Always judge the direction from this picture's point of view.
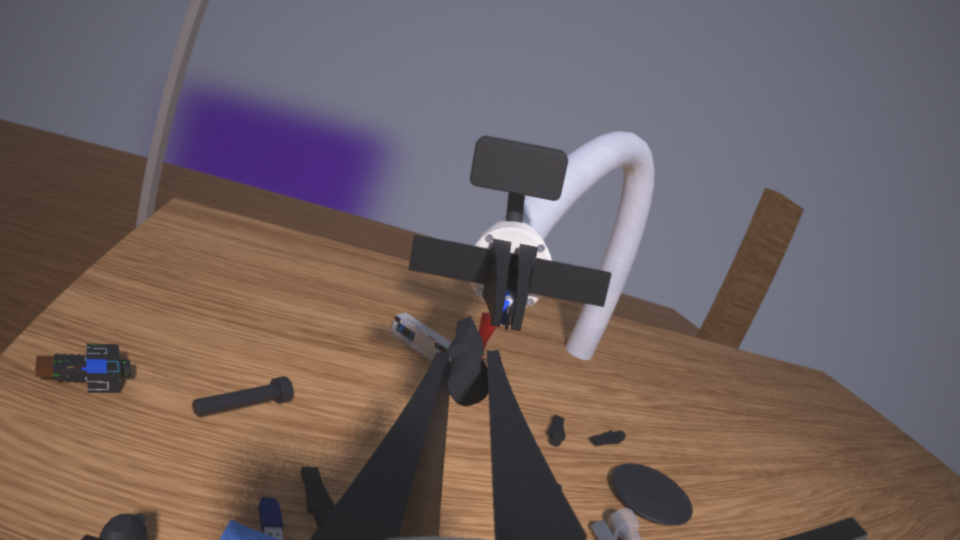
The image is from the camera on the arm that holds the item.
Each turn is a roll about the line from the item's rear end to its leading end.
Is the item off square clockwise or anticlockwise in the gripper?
Anticlockwise

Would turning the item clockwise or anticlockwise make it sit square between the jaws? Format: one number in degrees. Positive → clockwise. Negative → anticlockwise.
21.8
